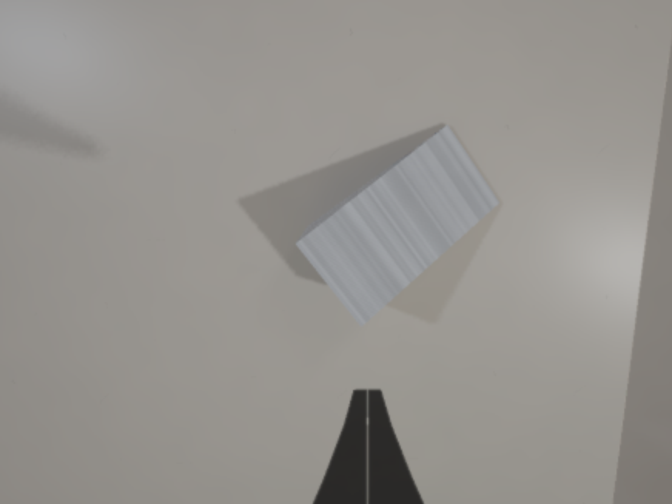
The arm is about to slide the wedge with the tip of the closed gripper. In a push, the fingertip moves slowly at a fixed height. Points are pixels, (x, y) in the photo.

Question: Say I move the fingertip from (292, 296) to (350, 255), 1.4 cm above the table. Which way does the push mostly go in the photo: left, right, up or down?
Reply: right

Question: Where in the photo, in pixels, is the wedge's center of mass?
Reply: (383, 233)

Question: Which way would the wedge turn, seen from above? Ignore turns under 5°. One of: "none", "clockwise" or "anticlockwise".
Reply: none
